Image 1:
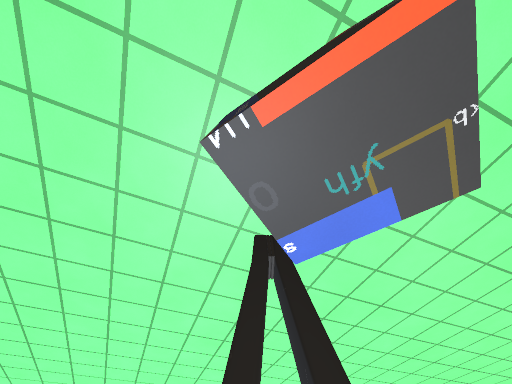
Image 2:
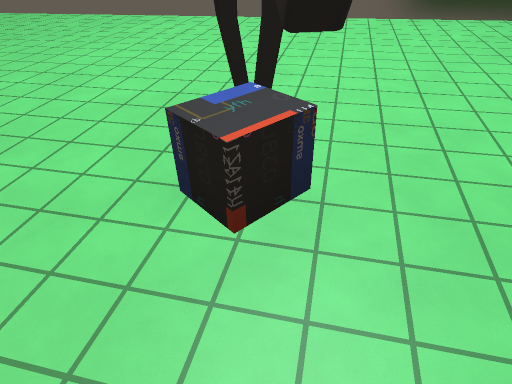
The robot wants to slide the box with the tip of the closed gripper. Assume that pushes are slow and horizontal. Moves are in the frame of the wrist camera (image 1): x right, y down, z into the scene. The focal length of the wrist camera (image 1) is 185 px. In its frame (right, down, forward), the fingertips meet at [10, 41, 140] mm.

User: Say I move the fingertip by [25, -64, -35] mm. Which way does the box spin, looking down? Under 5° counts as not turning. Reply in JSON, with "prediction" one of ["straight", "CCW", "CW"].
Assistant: {"prediction": "straight"}
